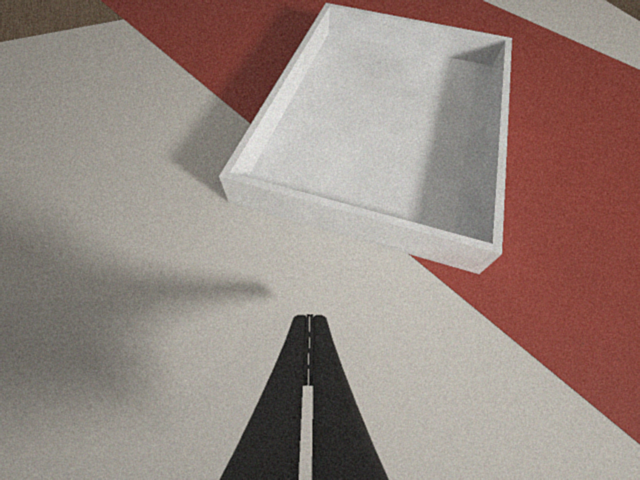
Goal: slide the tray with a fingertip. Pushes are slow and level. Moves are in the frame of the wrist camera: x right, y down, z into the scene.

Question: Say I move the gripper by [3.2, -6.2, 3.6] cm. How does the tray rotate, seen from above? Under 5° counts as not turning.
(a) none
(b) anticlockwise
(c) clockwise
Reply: a

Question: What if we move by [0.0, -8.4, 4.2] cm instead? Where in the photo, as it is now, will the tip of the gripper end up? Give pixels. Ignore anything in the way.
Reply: [312, 144]

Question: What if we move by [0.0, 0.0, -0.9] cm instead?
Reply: [309, 324]

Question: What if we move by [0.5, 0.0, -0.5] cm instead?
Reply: [322, 321]

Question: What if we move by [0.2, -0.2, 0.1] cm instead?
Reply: [314, 311]

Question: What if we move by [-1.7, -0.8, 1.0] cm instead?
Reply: [272, 294]

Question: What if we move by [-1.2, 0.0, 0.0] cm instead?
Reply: [281, 318]
